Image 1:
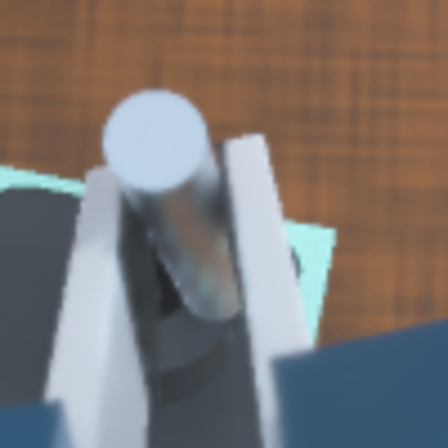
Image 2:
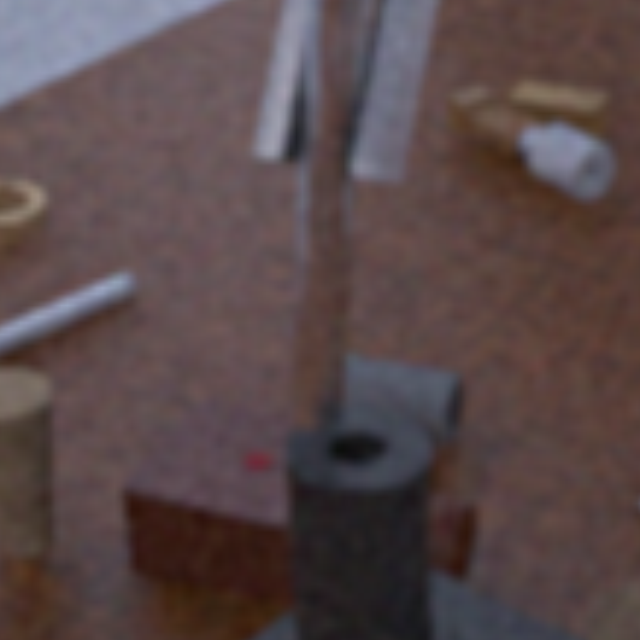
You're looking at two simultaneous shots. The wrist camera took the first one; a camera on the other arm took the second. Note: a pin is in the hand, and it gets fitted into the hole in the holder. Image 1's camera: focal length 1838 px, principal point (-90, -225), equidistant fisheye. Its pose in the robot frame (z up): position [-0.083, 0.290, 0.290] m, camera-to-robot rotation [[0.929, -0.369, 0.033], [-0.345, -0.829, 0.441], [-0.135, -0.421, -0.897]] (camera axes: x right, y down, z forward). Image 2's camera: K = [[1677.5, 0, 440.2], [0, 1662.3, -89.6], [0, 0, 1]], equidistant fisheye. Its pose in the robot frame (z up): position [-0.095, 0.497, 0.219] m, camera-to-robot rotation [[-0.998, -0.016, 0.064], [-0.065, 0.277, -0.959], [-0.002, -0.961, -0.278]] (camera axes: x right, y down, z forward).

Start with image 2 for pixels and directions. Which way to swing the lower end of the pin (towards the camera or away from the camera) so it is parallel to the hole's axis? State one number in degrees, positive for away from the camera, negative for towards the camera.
-3
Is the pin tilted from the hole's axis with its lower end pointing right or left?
left
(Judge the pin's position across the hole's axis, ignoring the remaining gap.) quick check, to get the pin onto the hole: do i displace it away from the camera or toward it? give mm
toward the camera, 4.1 mm
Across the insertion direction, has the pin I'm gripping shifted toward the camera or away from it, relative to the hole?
It has shifted away from the camera.
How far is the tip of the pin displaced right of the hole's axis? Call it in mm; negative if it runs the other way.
-5.1
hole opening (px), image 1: (153, 283)
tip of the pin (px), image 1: (216, 287)
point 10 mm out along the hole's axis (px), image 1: (152, 267)
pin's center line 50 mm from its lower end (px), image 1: (175, 188)
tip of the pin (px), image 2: (316, 414)
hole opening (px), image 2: (357, 447)
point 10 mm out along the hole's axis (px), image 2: (355, 382)
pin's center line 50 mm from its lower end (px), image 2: (335, 66)
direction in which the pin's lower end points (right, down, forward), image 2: [-0.08, 0.95, 0.31]
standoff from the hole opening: 2.6 mm
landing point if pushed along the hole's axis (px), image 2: (316, 430)
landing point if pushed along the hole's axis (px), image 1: (215, 291)
